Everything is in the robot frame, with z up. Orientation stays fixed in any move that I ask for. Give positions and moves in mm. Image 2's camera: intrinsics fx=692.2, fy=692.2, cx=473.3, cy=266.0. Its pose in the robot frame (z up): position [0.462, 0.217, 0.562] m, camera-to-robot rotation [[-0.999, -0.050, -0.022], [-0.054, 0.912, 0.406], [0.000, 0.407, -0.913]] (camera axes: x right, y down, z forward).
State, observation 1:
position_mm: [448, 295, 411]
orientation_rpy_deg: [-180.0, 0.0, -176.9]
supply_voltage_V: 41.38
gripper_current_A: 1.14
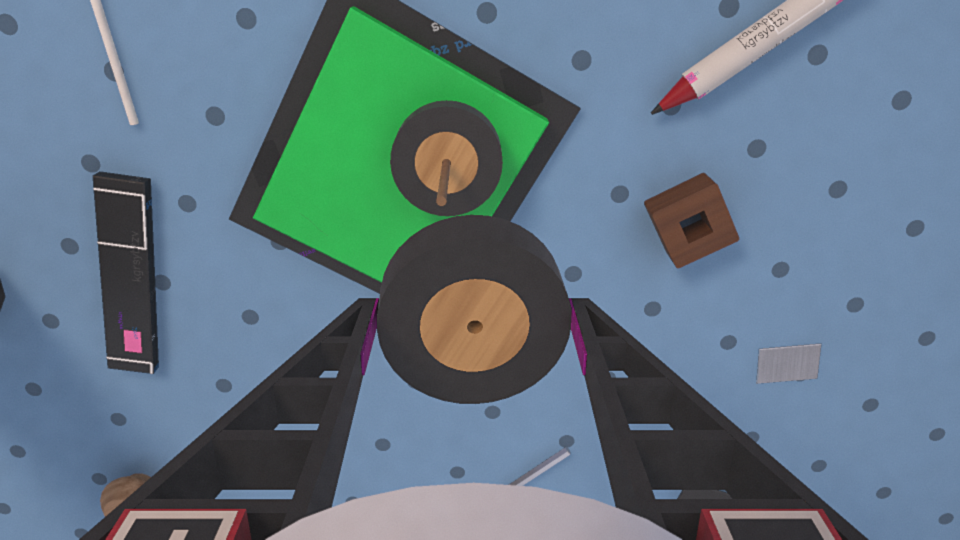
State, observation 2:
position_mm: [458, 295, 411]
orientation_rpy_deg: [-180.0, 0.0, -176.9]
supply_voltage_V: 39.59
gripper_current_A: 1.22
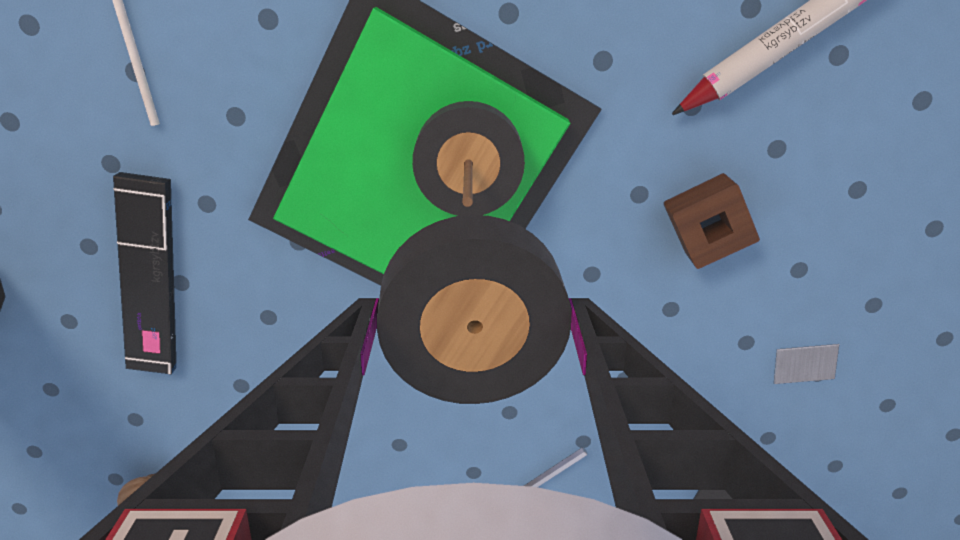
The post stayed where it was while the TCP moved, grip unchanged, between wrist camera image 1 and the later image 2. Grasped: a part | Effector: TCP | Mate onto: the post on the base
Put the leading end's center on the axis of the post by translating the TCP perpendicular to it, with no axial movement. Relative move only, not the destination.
[2, -2, 0]
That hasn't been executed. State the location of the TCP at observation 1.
[448, 295, 411]
